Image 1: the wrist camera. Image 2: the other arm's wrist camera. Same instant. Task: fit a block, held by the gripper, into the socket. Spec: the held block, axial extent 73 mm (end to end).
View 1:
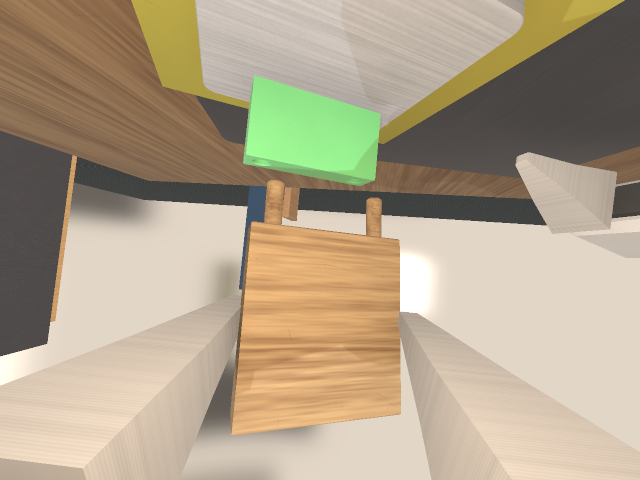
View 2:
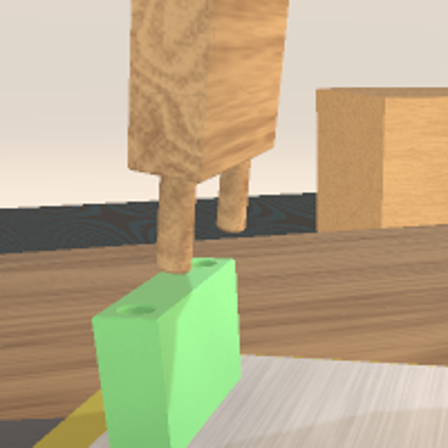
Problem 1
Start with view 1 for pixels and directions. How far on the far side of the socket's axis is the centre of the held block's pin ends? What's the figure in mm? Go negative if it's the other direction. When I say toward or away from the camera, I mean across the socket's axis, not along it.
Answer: -7
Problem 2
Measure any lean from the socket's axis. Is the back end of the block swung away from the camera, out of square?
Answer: No
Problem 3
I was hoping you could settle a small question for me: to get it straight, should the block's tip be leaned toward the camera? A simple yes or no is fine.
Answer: Yes
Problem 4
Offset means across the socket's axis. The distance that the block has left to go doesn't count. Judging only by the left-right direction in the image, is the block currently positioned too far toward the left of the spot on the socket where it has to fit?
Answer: No
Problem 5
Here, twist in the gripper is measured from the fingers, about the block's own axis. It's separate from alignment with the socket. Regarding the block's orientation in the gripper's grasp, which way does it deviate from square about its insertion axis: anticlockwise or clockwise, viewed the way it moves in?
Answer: Clockwise
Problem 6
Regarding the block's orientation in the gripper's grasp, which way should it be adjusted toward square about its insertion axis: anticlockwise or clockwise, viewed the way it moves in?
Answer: Anticlockwise
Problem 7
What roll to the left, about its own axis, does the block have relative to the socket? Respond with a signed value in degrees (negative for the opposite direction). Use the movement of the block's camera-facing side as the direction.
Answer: 1
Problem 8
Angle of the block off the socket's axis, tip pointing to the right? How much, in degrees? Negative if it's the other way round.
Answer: -2
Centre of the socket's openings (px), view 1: [310, 172]
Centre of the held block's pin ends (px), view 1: [328, 191]
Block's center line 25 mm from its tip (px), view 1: [325, 260]
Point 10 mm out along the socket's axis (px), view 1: [308, 198]
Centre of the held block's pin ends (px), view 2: [204, 248]
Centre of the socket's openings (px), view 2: [171, 284]
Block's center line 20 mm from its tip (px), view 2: [212, 132]
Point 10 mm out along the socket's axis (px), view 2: [166, 231]
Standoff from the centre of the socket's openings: 8 mm
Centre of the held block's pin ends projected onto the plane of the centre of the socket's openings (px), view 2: [208, 291]
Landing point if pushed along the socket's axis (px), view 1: [330, 169]
